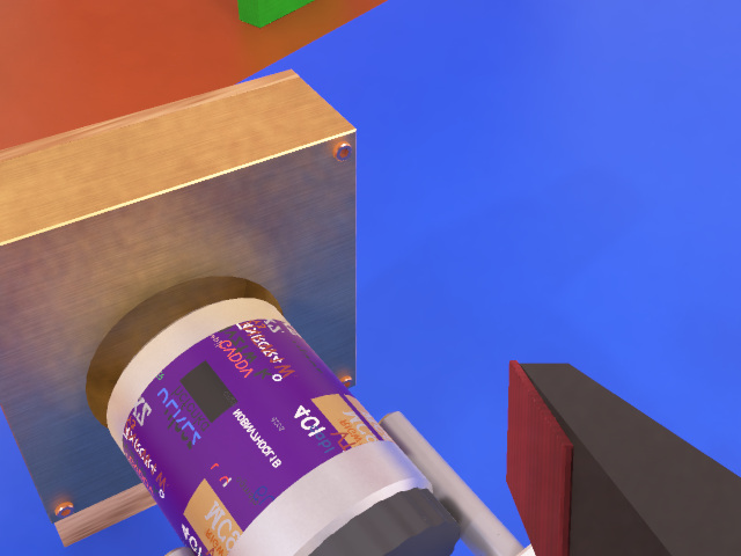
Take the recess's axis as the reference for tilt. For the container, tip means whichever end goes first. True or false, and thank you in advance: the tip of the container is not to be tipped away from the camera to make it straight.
False
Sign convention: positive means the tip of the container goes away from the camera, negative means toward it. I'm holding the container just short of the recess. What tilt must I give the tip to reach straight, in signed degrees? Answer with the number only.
8
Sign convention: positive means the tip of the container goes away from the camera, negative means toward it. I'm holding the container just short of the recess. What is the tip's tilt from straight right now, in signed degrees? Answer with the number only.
-8
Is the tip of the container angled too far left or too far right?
Too far left
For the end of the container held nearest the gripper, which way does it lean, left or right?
right
